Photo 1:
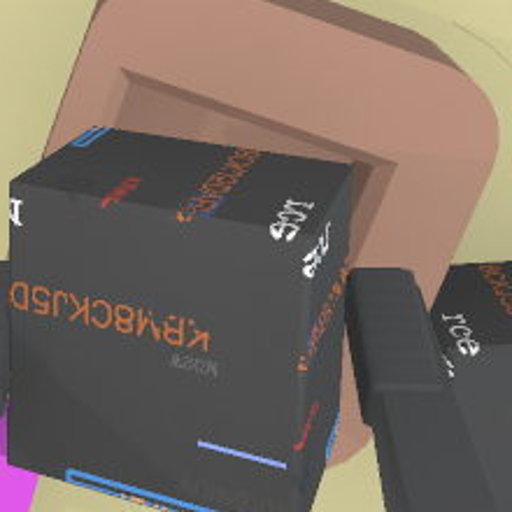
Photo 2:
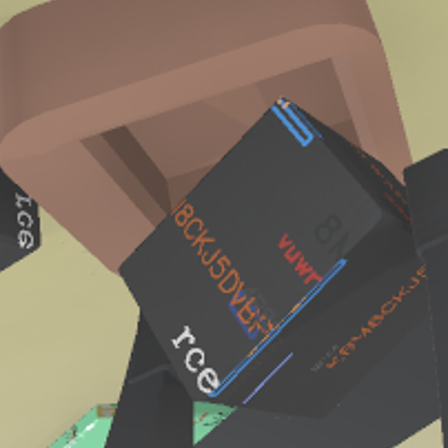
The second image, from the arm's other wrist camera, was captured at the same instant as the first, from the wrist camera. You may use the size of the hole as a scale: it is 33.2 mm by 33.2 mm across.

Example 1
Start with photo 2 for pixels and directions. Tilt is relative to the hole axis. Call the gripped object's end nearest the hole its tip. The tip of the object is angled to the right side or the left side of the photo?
It is angled to the left side.
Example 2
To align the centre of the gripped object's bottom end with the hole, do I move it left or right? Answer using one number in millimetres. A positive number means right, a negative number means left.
-0.1
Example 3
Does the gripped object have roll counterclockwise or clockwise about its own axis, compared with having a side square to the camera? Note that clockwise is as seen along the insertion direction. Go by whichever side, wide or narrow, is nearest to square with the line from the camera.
Counterclockwise
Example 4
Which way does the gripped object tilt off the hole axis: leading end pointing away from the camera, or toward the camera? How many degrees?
Away, 7.5°
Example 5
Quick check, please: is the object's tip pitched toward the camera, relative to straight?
No
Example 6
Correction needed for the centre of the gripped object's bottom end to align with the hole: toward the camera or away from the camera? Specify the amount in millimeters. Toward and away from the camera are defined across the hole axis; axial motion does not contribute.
Toward, 1.0 mm
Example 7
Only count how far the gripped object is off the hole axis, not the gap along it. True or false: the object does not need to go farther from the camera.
True
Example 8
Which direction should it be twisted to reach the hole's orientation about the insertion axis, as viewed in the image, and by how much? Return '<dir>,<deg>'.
clockwise,18.6
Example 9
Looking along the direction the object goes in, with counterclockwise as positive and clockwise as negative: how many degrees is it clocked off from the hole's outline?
18.6°
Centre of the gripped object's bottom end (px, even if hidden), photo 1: (214, 270)
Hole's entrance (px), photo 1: (208, 246)
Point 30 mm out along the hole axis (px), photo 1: (223, 390)
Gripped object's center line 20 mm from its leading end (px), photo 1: (153, 351)
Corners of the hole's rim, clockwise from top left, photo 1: (129, 86), (377, 172), (282, 396), (43, 317)
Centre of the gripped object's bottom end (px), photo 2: (259, 209)
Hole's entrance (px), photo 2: (246, 158)
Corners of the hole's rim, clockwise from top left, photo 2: (98, 142), (333, 65), (370, 172), (176, 234)
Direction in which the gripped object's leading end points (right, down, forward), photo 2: [-0.53, -0.56, 0.64]
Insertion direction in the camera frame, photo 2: [-0.22, -0.77, 0.60]
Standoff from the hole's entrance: 8.0 mm
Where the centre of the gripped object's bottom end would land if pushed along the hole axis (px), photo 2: (248, 161)
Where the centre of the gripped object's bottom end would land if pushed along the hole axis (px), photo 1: (211, 239)
